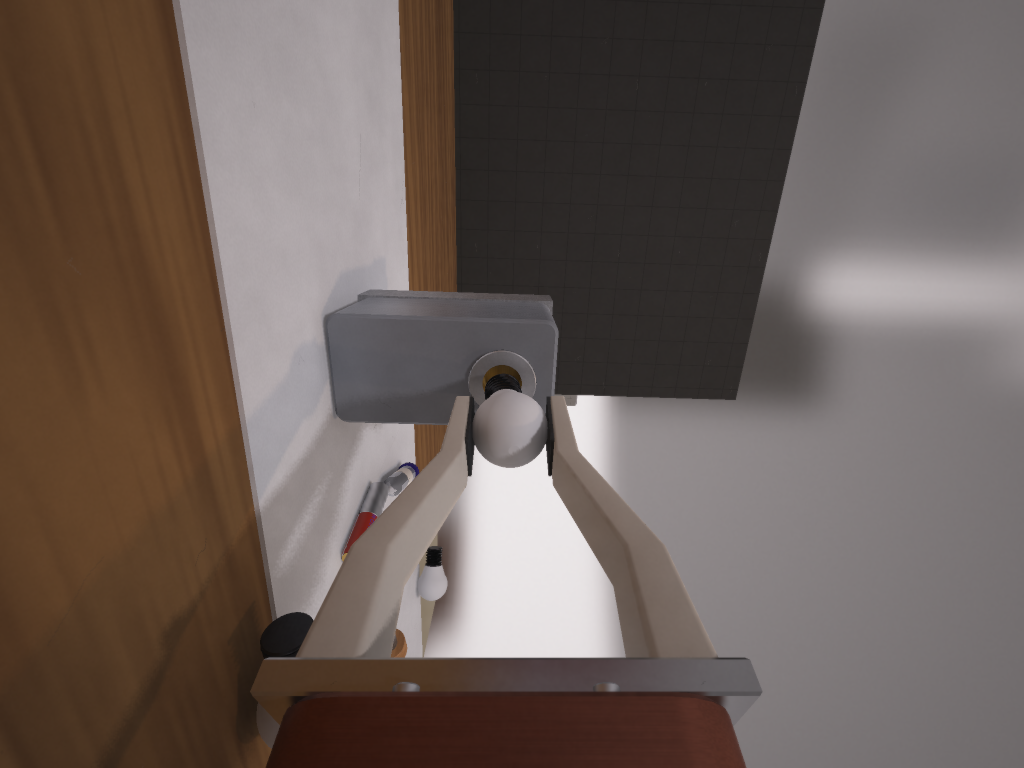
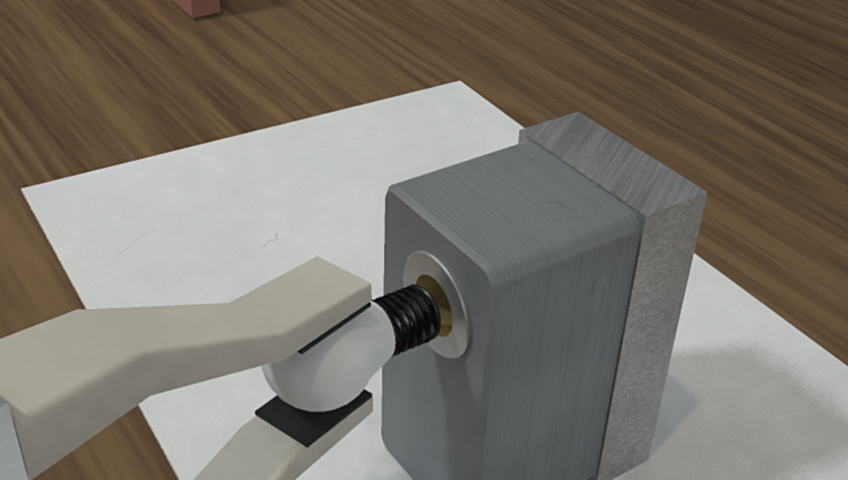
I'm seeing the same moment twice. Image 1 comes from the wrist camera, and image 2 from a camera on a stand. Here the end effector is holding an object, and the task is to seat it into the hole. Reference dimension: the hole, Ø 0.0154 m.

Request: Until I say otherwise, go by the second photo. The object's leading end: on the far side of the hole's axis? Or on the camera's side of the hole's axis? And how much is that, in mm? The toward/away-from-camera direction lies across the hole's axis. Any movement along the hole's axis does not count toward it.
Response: 0.8 mm to the camera's side
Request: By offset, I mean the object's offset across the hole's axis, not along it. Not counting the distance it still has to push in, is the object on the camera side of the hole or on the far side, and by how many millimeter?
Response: On the camera side, 0.8 mm.
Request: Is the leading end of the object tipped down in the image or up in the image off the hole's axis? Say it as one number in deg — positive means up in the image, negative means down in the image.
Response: 0
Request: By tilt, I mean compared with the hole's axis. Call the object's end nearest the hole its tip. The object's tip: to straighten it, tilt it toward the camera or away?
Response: Toward, by 9°.
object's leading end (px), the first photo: (502, 389)
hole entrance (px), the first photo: (502, 383)
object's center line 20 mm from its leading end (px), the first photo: (507, 414)
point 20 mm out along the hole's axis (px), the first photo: (500, 402)
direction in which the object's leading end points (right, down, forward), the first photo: [-0.11, -0.44, 0.89]
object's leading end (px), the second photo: (422, 312)
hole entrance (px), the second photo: (433, 305)
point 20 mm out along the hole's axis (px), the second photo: (359, 334)
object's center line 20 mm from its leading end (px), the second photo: (353, 339)
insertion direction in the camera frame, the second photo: [0.83, -0.30, 0.47]
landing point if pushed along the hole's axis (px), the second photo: (435, 307)
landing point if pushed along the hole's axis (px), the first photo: (502, 386)
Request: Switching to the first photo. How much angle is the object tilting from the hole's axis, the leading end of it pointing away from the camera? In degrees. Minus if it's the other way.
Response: -6
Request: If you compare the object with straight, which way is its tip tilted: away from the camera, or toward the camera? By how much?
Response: Toward the camera, 6 degrees
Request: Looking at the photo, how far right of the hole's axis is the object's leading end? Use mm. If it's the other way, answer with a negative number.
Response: 0.2
